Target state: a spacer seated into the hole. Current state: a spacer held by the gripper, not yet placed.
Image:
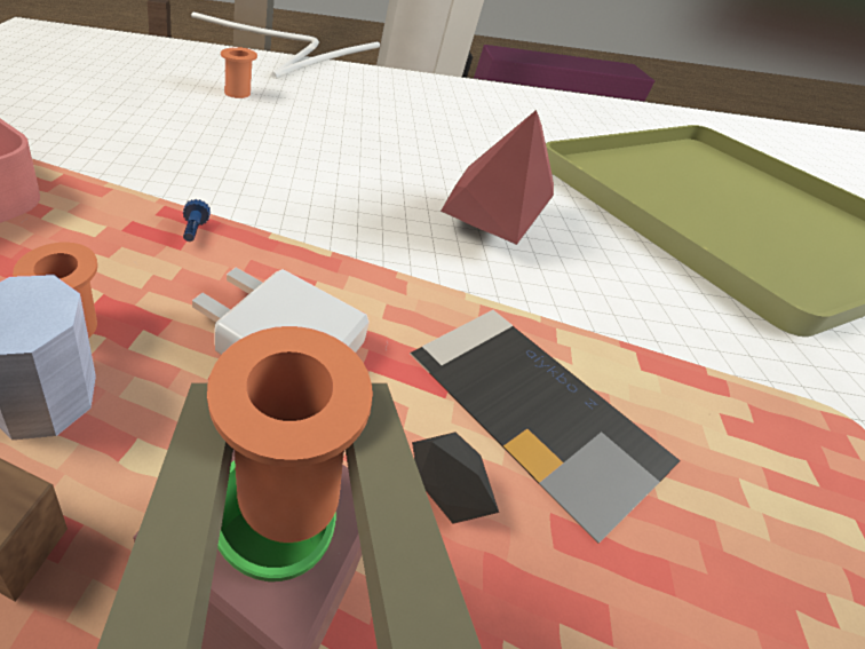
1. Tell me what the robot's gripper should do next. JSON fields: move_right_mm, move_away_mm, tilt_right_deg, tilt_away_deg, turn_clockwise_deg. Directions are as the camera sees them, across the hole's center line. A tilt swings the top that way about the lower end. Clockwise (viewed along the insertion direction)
{"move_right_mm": -2.6, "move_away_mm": -0.4, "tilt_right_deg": 5, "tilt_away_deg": -2, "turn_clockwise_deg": 0}
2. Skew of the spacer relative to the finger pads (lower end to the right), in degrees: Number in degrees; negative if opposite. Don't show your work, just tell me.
0
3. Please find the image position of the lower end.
(288, 488)
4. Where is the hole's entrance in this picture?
(273, 505)
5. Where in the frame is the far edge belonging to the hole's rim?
(282, 454)
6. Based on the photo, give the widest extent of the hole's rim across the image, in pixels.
115 px
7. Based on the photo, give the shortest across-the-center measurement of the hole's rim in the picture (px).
111 px
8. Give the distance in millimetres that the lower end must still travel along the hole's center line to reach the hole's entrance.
7.5 mm
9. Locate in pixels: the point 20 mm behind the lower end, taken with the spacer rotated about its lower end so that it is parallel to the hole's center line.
(298, 434)
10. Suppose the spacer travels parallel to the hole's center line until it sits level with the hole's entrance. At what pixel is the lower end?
(285, 506)
